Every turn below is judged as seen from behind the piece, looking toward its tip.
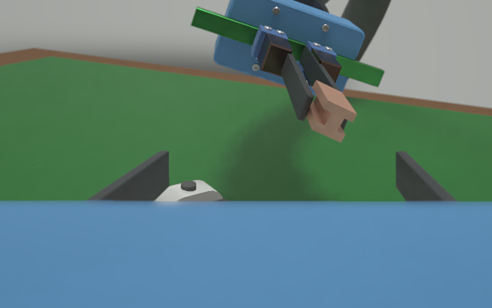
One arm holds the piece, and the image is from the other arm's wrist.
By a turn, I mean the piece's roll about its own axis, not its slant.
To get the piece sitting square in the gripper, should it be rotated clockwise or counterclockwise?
clockwise
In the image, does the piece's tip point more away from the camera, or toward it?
toward
